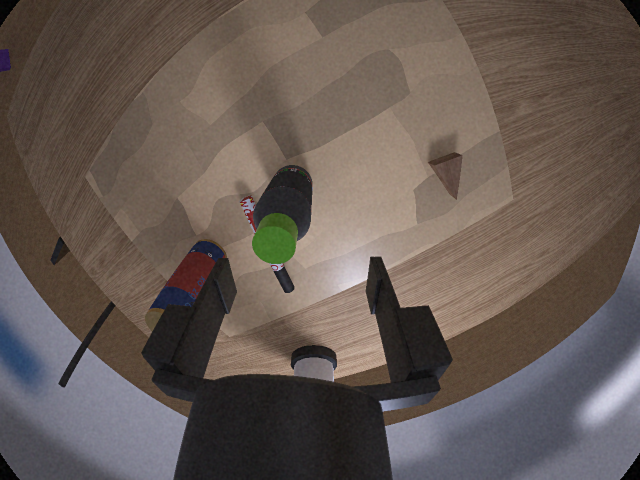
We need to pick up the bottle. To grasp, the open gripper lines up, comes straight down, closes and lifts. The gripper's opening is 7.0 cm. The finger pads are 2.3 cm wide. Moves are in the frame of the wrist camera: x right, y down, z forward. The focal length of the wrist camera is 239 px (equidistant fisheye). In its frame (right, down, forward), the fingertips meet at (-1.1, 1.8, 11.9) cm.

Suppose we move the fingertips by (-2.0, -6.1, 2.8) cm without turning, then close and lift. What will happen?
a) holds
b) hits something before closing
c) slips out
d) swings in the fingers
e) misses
e

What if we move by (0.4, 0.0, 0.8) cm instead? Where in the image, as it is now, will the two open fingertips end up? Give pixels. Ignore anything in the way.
(245, 273) and (372, 272)

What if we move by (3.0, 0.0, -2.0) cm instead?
(282, 283) and (437, 278)

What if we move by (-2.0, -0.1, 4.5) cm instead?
(229, 264) and (326, 264)

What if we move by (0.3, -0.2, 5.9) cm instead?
(263, 262) and (356, 261)

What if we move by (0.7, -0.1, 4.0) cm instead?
(262, 265) and (365, 264)

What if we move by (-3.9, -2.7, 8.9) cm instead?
(227, 231) and (302, 229)

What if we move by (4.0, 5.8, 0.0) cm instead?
(309, 375) and (427, 365)

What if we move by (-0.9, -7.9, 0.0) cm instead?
(224, 133) and (349, 127)
